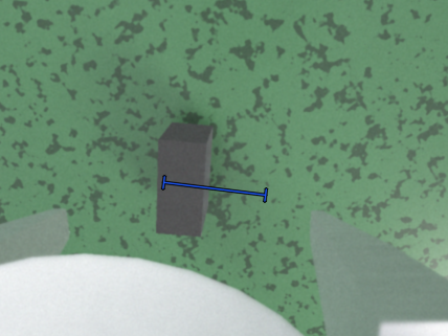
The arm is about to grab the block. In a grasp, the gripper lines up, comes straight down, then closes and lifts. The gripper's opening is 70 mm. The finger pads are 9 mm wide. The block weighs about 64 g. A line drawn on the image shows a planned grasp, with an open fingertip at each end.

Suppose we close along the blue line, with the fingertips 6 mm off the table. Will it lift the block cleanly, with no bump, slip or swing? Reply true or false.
true
